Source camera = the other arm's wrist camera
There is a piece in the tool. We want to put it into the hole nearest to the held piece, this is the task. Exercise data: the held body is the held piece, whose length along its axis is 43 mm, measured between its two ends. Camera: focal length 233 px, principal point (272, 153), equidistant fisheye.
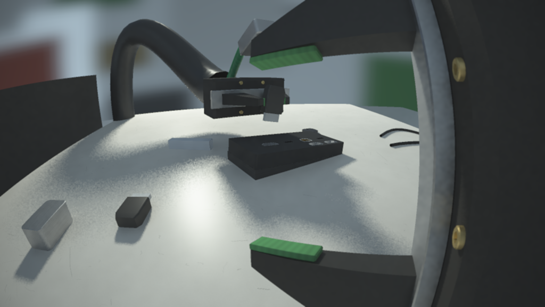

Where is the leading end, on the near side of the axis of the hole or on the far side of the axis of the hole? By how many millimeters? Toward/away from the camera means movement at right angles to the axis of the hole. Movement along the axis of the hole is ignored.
Can't tell exactly from this view: probably between 9.0 mm to the near side and 10.0 mm to the far side. A closer look or another angle would help.
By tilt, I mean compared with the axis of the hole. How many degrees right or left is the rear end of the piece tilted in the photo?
5.6° right.
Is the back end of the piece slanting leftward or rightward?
It slants rightward.
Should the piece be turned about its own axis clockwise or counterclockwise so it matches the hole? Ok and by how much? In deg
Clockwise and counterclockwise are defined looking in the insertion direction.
Hard to tell from this view: somewhere between 11.0° clockwise and 18.0° counterclockwise. A closer look or another angle would help.
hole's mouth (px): (269, 144)
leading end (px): (269, 121)
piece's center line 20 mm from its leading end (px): (272, 104)
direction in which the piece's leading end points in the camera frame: [-0.16, 0.96, 0.24]
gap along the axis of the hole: 28.4 mm
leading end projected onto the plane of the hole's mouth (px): (268, 143)
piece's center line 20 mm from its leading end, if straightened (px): (270, 104)
